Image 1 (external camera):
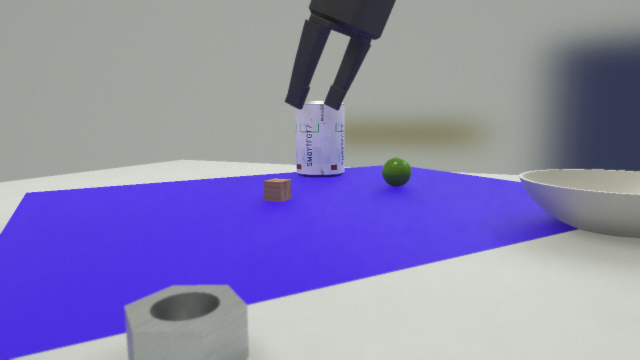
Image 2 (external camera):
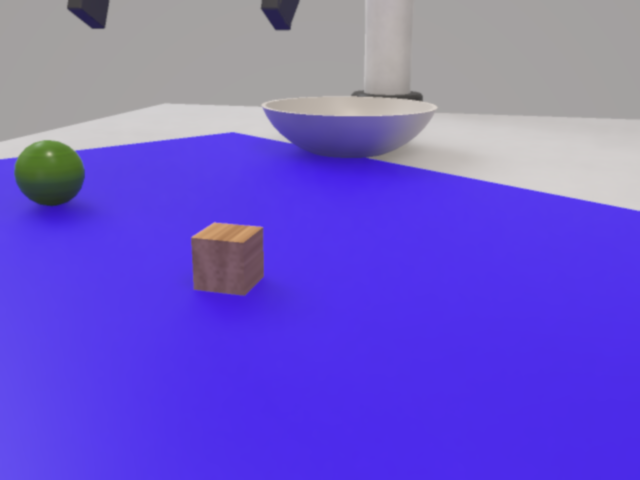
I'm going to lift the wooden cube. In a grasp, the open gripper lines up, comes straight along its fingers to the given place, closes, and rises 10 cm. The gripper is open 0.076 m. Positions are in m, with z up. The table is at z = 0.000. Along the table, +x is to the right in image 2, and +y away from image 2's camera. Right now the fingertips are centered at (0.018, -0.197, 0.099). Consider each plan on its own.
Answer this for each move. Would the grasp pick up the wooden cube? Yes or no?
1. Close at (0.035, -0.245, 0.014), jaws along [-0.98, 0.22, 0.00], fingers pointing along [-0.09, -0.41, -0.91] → Yes
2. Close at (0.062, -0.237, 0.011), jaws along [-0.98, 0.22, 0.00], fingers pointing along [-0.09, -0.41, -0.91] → Yes
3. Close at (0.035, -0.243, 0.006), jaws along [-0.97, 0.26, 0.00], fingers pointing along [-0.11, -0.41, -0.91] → Yes
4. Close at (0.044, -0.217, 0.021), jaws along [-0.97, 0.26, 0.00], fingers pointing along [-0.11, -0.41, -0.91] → No
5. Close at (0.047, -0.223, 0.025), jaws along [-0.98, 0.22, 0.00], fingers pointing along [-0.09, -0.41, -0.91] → No
